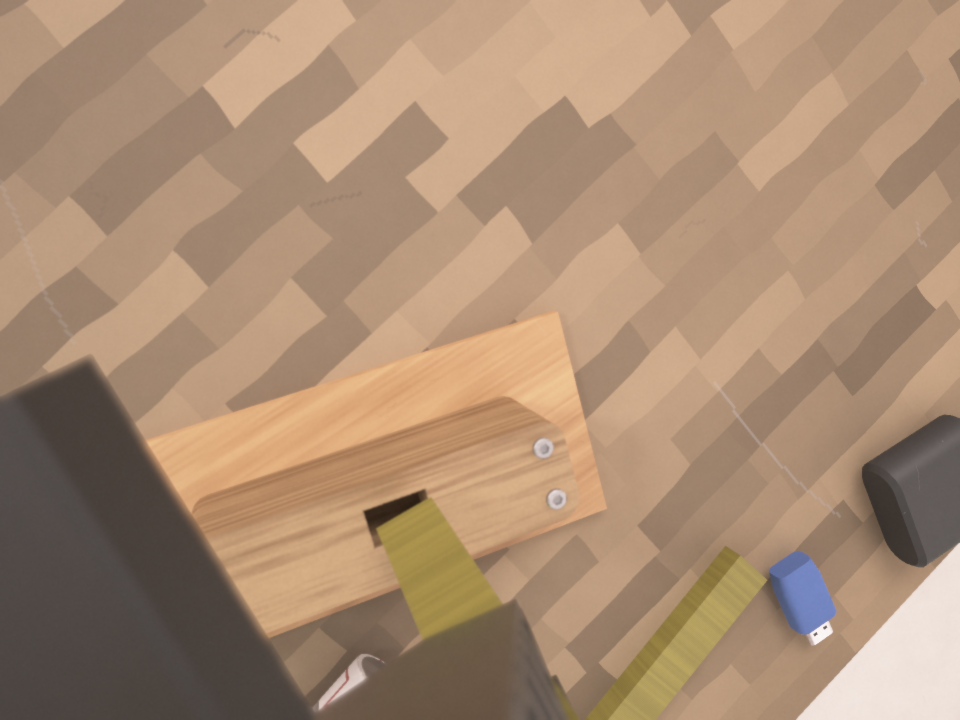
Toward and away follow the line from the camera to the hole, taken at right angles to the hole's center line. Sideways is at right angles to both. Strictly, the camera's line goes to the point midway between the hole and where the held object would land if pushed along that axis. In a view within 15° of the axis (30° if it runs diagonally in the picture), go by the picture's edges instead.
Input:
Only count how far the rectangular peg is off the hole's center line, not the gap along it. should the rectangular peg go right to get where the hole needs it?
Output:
no

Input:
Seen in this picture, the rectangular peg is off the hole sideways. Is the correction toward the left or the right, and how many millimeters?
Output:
Toward the left, 1 mm

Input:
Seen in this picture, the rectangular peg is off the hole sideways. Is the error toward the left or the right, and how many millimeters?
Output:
Toward the right, 1 mm

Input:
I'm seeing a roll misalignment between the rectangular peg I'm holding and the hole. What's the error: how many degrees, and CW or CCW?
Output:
11° CCW

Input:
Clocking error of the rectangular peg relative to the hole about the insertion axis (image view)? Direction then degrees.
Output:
CCW 11 deg

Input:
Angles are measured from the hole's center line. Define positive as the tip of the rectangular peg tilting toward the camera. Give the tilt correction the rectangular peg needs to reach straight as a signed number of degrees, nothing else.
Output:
-2
